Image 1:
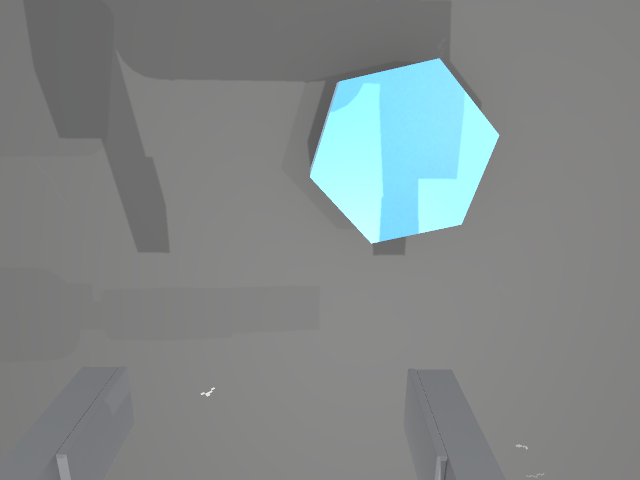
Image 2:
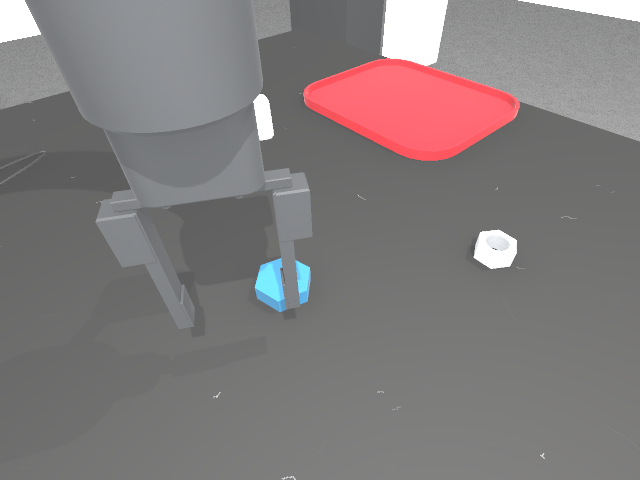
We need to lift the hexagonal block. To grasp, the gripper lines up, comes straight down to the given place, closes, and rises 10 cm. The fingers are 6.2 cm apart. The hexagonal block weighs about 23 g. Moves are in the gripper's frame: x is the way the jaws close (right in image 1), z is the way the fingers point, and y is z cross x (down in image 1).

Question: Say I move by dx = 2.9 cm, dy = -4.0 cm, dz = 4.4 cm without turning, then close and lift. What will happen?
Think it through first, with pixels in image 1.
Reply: Open fingertips: (272, 186) and (484, 189)
Their height above the table: 0.5 cm
Way in: clear.
The fingers overlap it by 1.0 cm from their tips.
Width at the pads: 4.6 cm
Once gripped, the pads press on it about 10° from head-on.
Weight: about 23 g
Center of mass: (398, 152), 1.0 cm horizontally from the middle of where it's gripped
The pads can hold that.
Answer: It's held firmly, and lifts cleanly.
